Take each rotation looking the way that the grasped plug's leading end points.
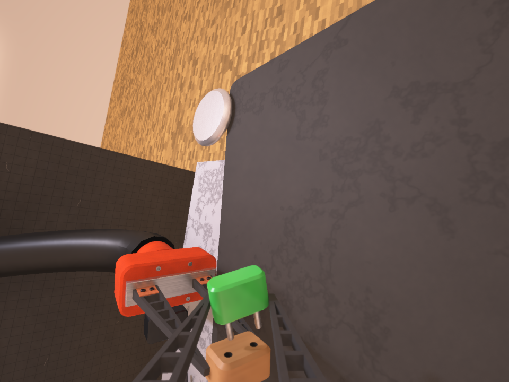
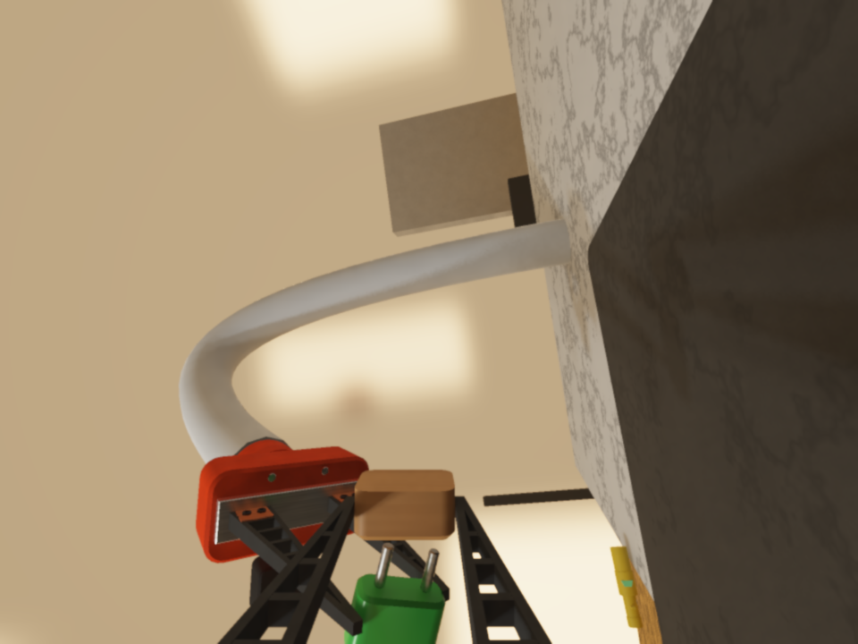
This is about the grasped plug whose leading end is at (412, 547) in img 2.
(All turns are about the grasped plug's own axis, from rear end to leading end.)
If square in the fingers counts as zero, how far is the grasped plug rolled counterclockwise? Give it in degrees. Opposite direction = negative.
21
